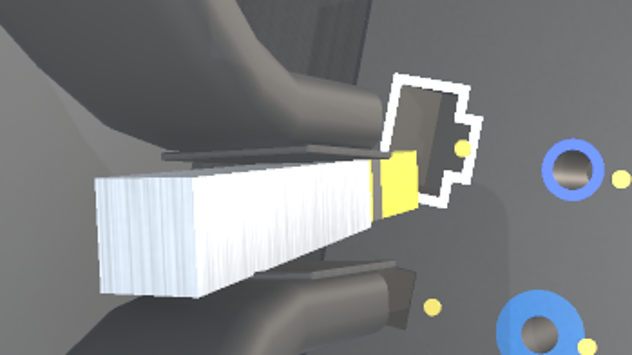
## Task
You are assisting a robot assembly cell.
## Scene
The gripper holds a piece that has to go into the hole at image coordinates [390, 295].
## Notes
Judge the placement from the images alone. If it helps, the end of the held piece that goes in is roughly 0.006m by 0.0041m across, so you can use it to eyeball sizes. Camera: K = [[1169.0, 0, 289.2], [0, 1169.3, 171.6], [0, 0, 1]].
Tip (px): (400, 179)
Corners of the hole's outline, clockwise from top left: (376, 263), (414, 273), (404, 328), (366, 318)
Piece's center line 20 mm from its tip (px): (320, 197)
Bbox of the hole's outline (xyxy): [366, 263, 414, 328]
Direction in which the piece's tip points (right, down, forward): [0.45, -0.08, 0.89]
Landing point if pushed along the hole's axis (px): (443, 180)

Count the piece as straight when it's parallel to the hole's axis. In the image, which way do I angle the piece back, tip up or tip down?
Tip down

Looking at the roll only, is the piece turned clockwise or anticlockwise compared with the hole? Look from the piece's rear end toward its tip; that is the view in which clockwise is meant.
Anticlockwise

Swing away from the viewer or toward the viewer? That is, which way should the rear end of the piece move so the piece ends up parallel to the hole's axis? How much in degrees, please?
1 degree toward

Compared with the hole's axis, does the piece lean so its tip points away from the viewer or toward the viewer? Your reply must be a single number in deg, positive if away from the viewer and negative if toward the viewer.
-1

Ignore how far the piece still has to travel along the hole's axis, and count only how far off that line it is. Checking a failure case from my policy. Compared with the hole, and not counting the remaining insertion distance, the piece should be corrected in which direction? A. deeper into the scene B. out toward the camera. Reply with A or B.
A

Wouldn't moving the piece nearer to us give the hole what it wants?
No
